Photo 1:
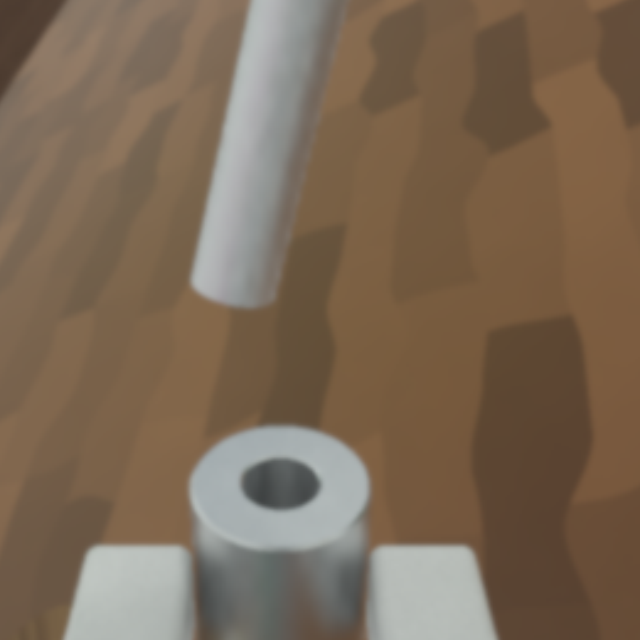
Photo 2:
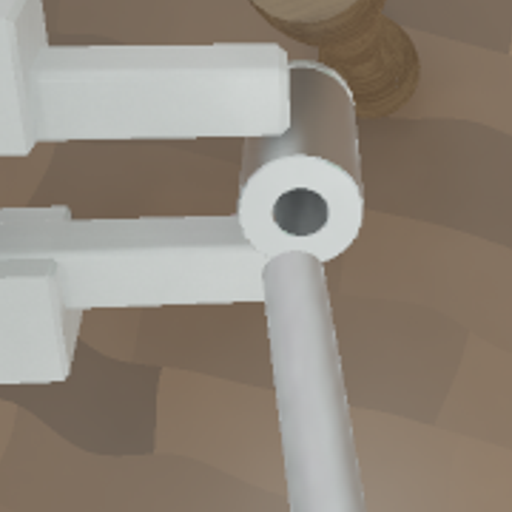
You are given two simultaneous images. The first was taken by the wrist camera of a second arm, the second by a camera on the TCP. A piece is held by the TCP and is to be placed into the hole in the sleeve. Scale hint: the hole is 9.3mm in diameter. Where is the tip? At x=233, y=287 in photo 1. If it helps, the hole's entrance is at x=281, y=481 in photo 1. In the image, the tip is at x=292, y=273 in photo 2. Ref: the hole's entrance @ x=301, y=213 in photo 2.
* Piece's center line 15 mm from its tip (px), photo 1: x=264, y=154
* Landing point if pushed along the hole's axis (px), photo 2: x=294, y=186
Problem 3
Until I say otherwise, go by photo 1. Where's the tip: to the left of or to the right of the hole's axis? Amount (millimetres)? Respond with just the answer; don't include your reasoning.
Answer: Left, 5.2 mm
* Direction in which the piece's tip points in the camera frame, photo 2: [-0.18, -0.69, 0.70]
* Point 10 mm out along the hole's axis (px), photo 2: x=300, y=243
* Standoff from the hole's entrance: 27.0 mm
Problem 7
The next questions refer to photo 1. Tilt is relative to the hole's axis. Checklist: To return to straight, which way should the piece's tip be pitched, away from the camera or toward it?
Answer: The tip should be pitched 6° away from the camera.
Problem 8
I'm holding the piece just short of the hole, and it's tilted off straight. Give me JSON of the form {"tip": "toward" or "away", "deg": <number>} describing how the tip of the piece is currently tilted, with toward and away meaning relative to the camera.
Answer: {"tip": "toward", "deg": 6}
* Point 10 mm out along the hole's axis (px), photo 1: x=281, y=412
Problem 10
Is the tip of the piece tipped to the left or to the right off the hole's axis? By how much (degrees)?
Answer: Left, 13°
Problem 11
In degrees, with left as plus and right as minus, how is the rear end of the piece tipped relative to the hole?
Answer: -13°
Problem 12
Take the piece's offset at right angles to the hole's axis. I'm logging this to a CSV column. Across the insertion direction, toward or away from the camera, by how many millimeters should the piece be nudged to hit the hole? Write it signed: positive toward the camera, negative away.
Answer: -0.9
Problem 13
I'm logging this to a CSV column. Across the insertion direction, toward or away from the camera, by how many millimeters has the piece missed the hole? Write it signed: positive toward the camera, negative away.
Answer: 0.9
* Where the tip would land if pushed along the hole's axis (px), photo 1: x=237, y=487
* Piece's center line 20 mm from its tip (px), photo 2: x=308, y=377
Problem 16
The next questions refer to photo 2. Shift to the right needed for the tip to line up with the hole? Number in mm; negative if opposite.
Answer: 1.2
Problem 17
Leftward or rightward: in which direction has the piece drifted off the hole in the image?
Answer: Leftward
